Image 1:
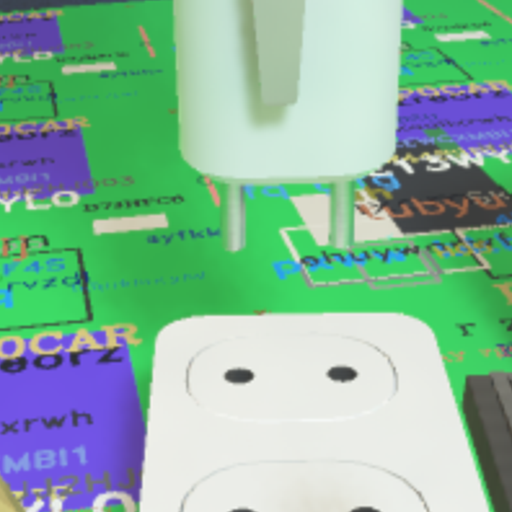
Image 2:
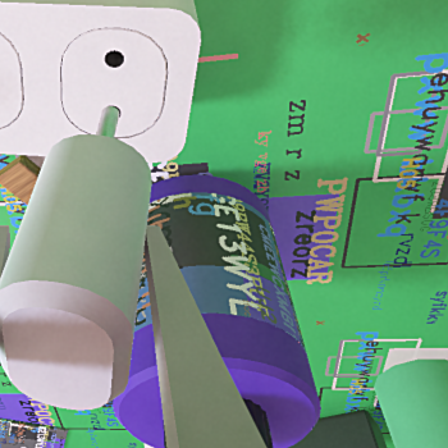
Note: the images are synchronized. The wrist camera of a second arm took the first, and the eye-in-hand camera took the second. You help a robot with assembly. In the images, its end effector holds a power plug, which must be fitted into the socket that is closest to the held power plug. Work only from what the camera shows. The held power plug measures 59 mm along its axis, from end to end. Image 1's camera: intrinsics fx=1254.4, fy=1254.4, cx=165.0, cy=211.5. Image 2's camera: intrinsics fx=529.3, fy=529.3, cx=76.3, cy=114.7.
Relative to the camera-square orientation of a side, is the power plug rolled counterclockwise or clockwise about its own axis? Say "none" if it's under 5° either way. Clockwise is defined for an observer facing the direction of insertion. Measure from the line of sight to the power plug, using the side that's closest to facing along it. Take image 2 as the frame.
Counterclockwise
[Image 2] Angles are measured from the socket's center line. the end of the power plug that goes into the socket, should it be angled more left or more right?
left
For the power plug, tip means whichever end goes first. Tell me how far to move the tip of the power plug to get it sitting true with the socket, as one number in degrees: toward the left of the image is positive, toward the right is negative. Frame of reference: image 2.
6.0°
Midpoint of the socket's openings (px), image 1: [290, 374]
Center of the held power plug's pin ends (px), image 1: [287, 245]
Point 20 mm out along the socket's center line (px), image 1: [289, 278]
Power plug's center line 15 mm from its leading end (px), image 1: [287, 170]
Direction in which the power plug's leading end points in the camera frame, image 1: [0.05, 0.87, 0.50]
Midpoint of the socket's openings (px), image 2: [112, 87]
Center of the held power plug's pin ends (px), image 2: [109, 142]
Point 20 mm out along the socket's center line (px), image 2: [110, 128]
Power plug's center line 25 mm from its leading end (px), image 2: [92, 213]
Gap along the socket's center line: 26.5 mm
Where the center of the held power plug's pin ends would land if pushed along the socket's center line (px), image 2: [113, 86]
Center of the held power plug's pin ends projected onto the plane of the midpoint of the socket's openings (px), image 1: [288, 374]
